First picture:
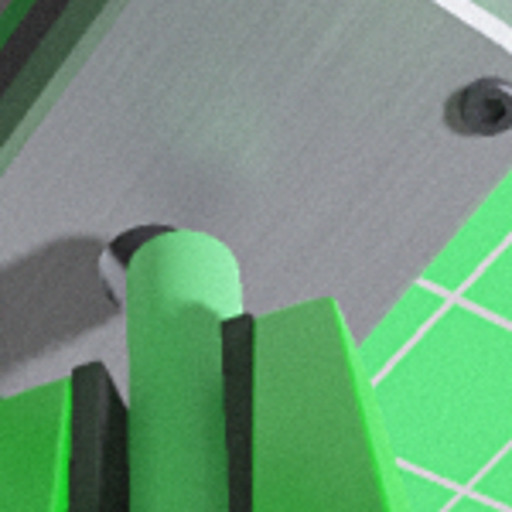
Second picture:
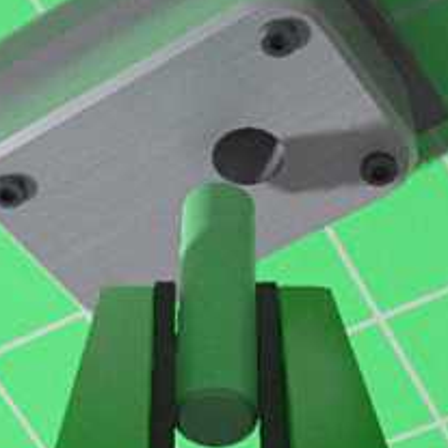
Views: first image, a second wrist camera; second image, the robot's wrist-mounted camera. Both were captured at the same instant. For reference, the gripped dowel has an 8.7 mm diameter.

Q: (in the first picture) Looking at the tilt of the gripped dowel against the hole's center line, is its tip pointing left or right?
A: left
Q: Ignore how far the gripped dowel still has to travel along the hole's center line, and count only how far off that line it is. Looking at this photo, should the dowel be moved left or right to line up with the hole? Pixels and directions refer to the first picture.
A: It should be moved left.
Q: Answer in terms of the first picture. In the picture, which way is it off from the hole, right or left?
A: right
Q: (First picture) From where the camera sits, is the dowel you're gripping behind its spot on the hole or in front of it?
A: In front
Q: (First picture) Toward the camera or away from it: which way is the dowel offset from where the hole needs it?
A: Toward
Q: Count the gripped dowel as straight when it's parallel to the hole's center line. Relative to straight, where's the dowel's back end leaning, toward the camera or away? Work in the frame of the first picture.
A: It's leaning away from the camera.
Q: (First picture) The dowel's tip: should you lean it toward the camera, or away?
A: away
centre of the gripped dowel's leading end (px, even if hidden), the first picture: (182, 274)
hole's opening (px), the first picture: (154, 272)
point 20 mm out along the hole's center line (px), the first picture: (146, 411)
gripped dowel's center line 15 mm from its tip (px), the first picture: (187, 387)
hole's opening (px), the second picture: (248, 156)
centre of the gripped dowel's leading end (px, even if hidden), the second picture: (219, 208)
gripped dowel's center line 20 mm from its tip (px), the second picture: (217, 316)
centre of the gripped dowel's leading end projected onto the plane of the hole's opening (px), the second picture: (218, 174)
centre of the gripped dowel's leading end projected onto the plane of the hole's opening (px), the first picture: (183, 231)
